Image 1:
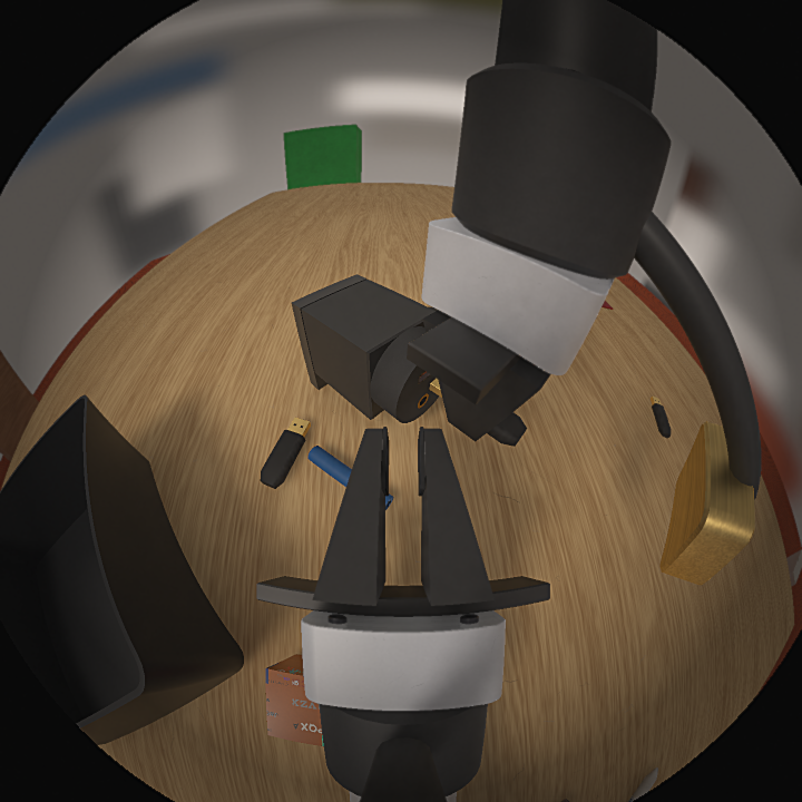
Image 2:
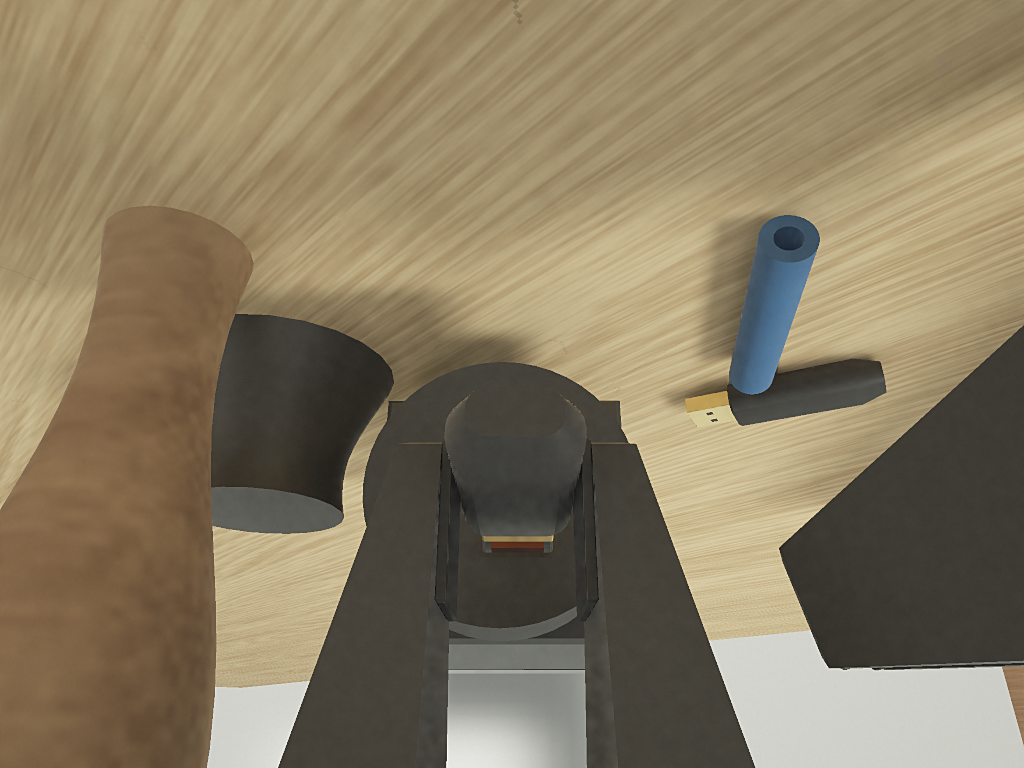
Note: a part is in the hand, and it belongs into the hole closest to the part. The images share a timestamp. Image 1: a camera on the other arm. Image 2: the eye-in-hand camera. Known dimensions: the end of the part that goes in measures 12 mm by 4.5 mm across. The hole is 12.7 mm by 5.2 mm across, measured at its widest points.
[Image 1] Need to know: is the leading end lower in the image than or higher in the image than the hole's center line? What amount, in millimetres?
0.0 mm
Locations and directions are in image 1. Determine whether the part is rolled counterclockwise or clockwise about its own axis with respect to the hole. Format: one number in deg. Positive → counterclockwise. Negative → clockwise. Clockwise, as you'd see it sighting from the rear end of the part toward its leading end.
0
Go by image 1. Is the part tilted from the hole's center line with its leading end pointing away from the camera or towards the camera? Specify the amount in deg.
0°
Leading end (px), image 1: (437, 380)
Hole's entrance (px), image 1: (427, 373)
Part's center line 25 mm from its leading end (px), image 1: (477, 407)
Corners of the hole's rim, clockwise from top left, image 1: (419, 376), (435, 364), (434, 371), (418, 383)
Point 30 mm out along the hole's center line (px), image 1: (475, 405)
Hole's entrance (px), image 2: (517, 538)
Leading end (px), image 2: (517, 529)
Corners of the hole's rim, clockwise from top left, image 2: (482, 524), (552, 524), (553, 552), (482, 552)
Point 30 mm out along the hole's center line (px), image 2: (517, 485)
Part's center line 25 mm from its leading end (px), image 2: (516, 483)
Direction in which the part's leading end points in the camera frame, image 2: [0.01, 0.43, 0.90]
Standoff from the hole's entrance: 6.4 mm
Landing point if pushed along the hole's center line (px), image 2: (517, 538)
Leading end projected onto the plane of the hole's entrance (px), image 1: (427, 373)
